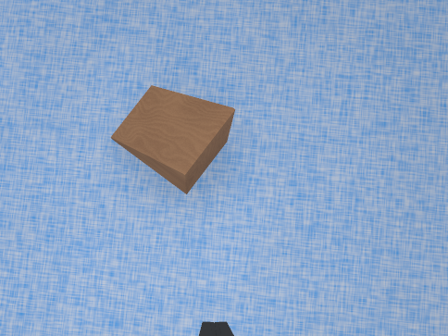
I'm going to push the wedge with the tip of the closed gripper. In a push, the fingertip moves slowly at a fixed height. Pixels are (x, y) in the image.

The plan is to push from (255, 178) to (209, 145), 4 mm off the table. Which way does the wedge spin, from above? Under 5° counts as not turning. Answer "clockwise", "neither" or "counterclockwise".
counterclockwise
